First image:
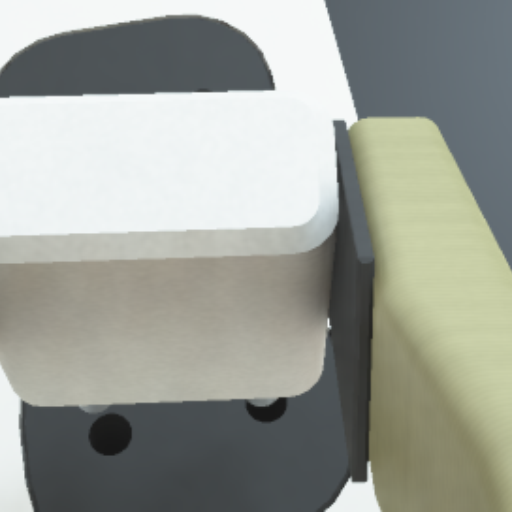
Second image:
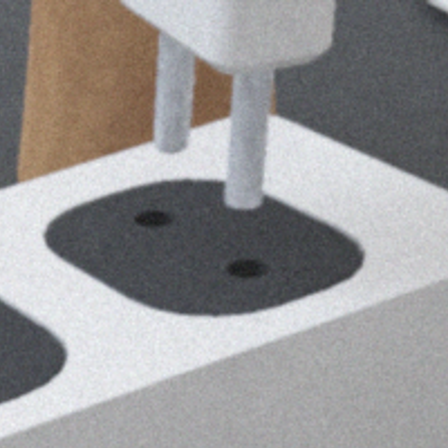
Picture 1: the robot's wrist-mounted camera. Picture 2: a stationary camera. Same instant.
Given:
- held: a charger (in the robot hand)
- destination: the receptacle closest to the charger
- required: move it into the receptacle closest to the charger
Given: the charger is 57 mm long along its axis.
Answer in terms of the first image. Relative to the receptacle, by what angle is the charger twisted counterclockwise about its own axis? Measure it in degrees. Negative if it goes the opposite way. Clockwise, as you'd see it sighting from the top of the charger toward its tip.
-10

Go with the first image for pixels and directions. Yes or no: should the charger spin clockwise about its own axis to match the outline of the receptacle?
No

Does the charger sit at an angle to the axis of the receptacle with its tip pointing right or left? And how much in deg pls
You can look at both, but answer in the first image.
1° right

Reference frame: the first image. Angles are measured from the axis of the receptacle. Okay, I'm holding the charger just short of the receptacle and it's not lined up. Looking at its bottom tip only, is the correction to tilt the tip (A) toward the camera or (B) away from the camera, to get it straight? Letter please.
A

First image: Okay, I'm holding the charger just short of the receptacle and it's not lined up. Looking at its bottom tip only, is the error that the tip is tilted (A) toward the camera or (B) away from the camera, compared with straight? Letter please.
B
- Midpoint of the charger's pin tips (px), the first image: (178, 392)
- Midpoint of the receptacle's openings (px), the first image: (189, 418)
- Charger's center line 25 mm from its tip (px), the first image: (164, 312)
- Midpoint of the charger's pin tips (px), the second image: (206, 176)
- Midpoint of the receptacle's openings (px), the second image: (199, 243)
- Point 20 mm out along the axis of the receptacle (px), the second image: (204, 89)
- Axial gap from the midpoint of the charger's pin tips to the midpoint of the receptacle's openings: 9.3 mm
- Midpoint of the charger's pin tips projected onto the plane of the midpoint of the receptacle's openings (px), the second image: (204, 245)
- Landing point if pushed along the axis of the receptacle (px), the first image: (181, 419)
